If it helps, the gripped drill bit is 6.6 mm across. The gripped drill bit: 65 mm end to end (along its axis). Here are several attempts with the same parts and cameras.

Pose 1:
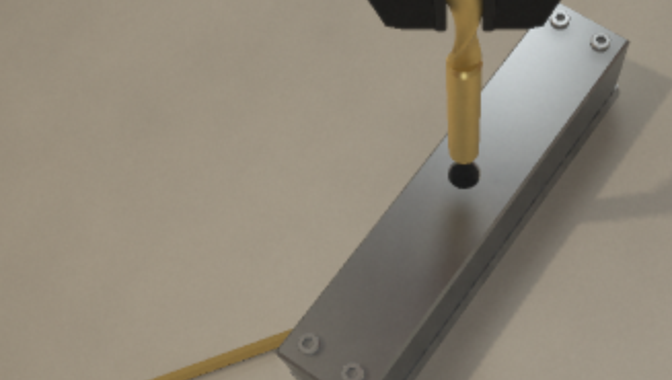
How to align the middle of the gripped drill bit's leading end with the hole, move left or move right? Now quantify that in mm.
0 mm

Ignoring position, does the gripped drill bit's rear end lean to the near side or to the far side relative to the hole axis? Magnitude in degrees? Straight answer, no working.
0°

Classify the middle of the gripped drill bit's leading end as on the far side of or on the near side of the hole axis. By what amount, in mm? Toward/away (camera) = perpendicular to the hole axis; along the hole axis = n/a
0 mm

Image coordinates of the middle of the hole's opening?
[464, 174]

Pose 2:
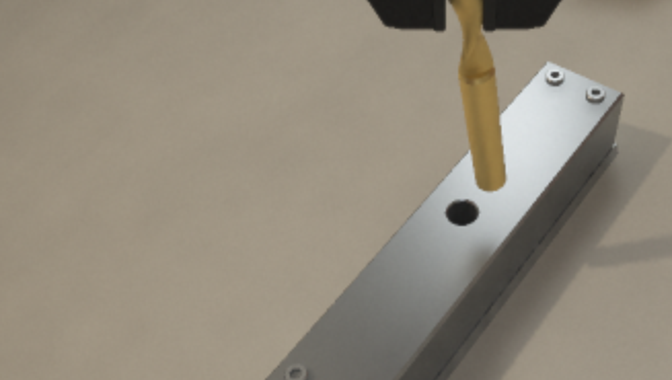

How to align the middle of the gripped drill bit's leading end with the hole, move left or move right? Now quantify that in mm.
Left, 6 mm

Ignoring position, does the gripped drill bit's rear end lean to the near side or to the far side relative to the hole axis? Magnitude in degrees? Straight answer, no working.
0°

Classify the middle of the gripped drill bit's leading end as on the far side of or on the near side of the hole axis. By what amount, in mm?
Near side, 1 mm

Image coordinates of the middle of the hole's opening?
[462, 212]

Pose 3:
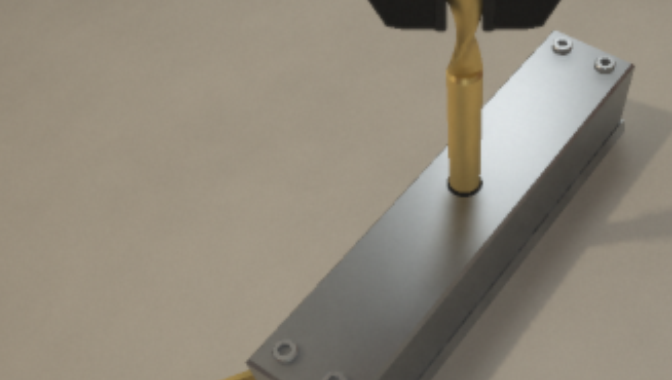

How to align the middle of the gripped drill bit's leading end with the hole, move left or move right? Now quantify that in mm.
0 mm

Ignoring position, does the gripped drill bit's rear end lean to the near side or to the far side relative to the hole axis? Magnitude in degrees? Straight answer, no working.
0°

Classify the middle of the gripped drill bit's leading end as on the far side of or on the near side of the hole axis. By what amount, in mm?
0 mm

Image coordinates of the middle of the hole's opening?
[464, 183]

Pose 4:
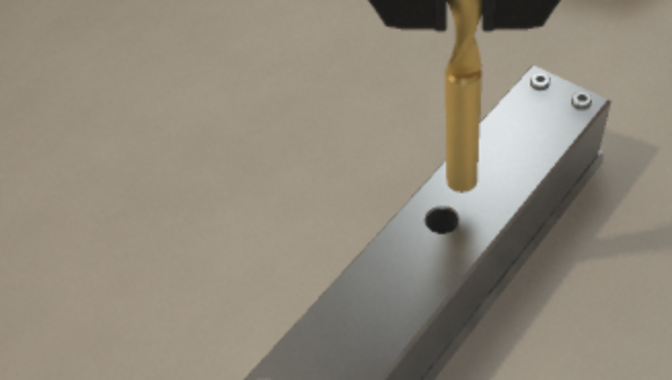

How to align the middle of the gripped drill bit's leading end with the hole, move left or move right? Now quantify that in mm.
Left, 4 mm

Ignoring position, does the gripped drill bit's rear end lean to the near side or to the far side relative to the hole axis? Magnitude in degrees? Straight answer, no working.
0°

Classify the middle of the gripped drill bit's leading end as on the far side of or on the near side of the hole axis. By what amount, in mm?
Far side, 5 mm

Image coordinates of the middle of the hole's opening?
[442, 219]

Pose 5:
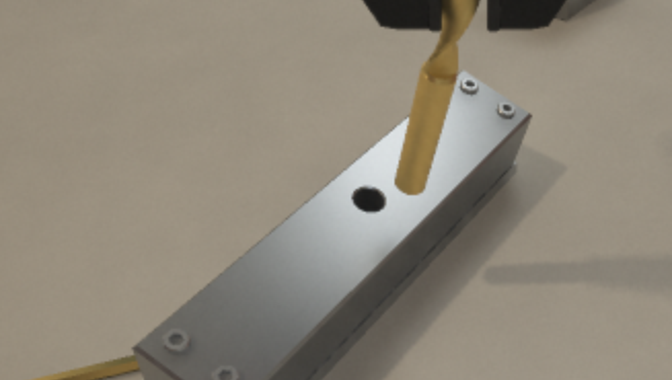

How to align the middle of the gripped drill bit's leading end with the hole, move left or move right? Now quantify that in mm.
Left, 8 mm

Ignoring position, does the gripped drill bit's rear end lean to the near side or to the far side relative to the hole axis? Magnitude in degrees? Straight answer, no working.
Far side, 1°

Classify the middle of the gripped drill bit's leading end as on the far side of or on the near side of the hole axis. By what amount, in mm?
Near side, 3 mm

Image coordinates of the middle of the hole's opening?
[369, 199]

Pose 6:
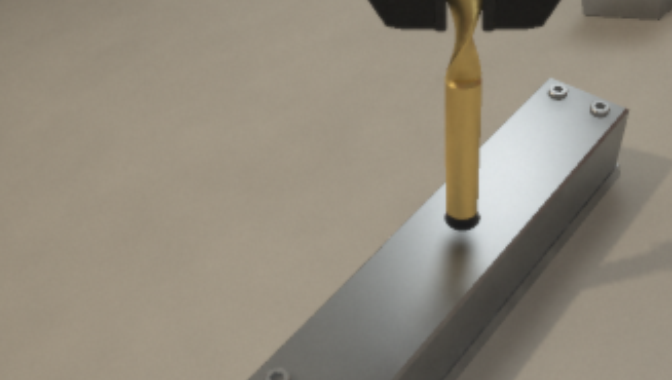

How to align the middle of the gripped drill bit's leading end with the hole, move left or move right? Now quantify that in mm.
0 mm

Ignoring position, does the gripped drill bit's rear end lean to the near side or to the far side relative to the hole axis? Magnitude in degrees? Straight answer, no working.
Far side, 7°

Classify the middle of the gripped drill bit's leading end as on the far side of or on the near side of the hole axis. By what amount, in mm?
Near side, 3 mm

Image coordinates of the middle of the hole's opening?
[462, 217]
